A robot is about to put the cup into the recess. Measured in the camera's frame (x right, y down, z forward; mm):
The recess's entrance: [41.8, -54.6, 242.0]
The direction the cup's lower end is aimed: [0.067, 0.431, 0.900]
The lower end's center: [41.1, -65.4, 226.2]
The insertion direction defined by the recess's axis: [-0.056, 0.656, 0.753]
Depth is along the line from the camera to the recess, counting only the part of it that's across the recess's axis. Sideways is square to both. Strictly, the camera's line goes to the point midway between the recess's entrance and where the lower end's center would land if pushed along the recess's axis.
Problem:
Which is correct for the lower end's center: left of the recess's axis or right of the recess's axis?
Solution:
Left
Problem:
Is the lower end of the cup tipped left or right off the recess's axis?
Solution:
Right
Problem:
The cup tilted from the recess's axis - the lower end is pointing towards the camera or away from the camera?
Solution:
Away
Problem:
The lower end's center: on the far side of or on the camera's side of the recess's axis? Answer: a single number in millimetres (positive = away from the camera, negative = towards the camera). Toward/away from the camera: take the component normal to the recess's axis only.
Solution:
-3
